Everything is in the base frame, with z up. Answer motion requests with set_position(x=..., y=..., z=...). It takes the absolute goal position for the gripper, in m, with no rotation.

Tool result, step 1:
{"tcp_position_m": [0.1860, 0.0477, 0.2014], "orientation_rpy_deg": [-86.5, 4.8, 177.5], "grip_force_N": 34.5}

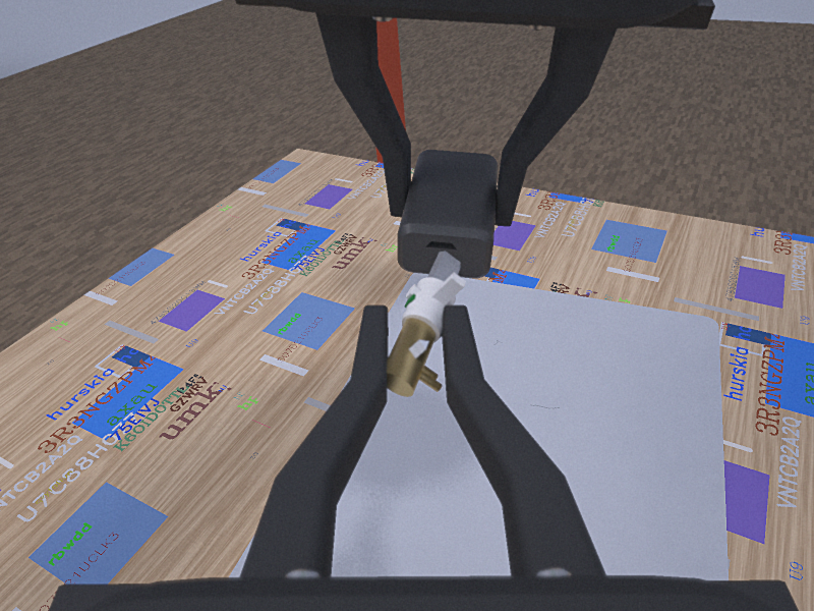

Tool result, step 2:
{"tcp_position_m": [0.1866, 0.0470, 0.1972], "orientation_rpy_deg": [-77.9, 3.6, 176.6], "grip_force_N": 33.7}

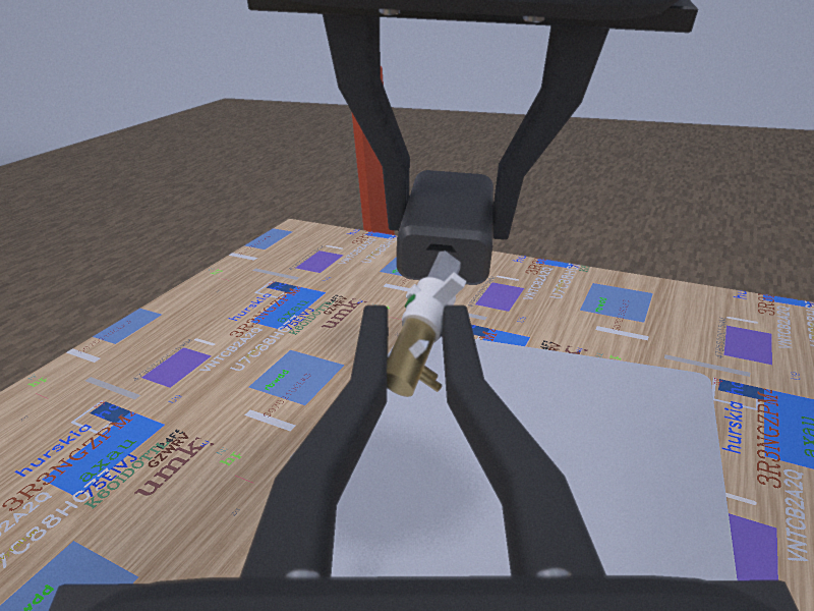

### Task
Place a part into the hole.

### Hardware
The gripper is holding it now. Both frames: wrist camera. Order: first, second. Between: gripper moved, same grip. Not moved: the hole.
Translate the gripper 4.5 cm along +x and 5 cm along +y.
set_position(x=0.2316, y=0.0970, z=0.1972)

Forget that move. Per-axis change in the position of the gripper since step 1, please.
[0.0006, -0.0007, -0.0042]
